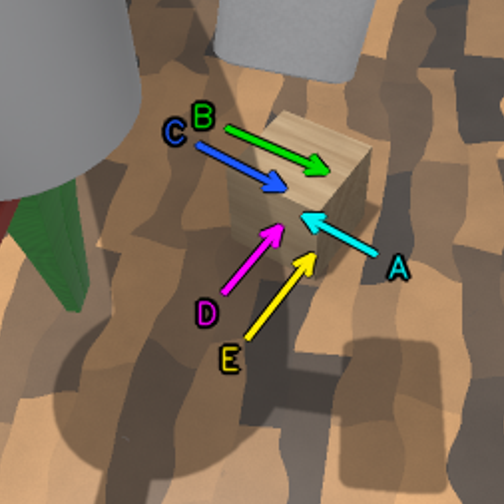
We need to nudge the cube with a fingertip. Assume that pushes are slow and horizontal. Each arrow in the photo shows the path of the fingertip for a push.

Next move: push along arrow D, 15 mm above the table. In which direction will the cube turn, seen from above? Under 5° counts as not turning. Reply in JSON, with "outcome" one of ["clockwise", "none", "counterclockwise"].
{"outcome": "none"}
